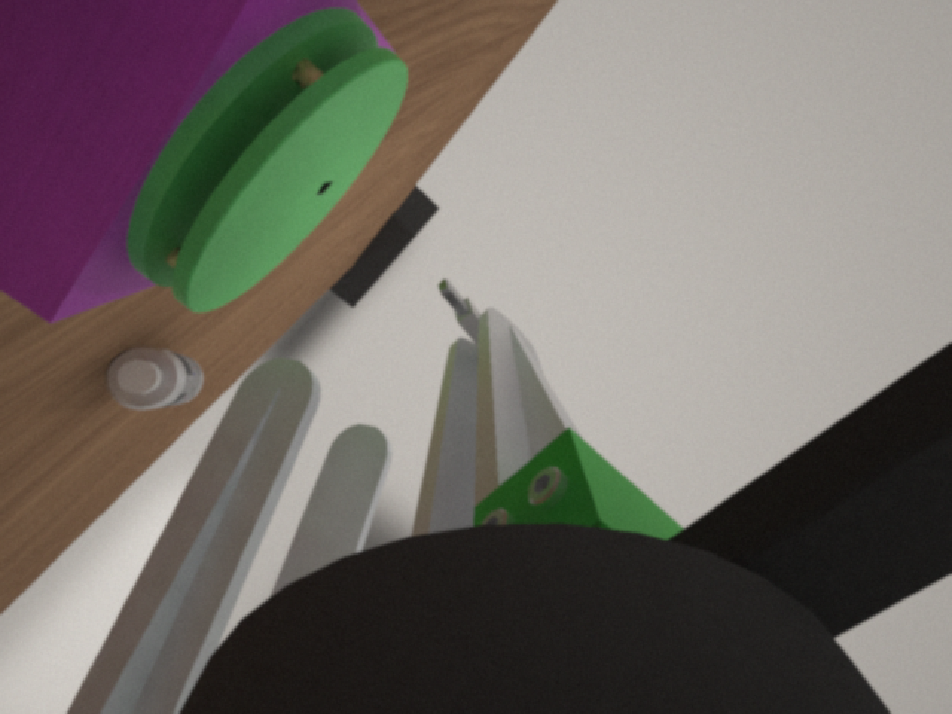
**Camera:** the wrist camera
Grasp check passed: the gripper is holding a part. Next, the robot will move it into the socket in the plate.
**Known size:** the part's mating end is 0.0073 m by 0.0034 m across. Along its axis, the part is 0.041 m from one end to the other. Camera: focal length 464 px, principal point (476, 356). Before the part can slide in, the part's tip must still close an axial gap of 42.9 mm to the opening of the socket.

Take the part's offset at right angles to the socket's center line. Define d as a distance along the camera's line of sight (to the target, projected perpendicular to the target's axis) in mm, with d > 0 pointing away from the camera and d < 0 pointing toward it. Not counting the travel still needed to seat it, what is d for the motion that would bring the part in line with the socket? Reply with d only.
12.6
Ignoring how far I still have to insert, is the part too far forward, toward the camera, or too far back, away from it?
It's too far forward.
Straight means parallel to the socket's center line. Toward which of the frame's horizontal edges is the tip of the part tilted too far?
Toward the top edge
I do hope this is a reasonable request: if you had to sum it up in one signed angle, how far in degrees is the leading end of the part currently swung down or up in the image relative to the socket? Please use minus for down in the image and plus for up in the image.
+8°
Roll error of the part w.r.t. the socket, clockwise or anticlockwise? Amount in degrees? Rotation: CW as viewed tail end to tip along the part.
Unclear from this view: somewhere between 24° clockwise and 4° anticlockwise. A closer look or another angle would help.
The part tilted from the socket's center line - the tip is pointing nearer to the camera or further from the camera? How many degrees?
nearer, 20°
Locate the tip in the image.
(442, 285)
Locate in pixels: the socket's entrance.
(324, 188)
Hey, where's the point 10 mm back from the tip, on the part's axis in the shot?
(461, 308)
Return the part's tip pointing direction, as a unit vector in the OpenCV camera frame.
[-0.54, -0.62, -0.57]
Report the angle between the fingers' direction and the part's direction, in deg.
107°
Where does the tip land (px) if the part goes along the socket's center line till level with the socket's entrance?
(321, 175)
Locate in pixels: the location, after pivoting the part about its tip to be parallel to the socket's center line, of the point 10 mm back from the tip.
(468, 308)
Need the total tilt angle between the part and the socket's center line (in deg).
22°
